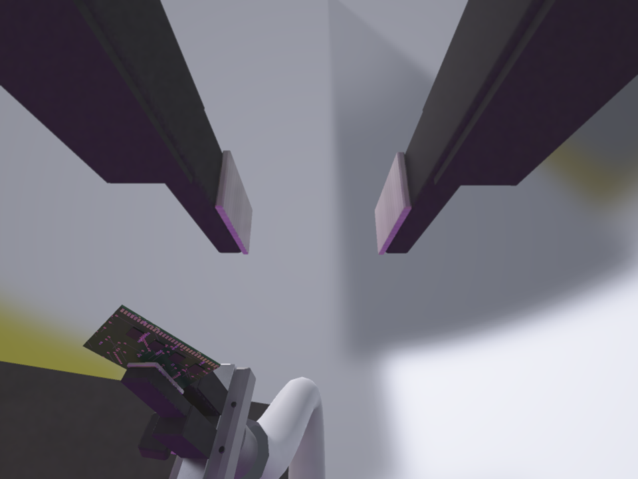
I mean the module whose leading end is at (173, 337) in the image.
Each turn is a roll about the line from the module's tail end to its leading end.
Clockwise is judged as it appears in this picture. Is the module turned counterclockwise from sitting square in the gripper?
no
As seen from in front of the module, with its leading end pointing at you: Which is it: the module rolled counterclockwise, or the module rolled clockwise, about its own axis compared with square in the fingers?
clockwise
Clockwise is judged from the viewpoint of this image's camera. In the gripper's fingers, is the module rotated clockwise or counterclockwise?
clockwise
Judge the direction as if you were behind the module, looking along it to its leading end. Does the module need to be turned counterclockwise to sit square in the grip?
no
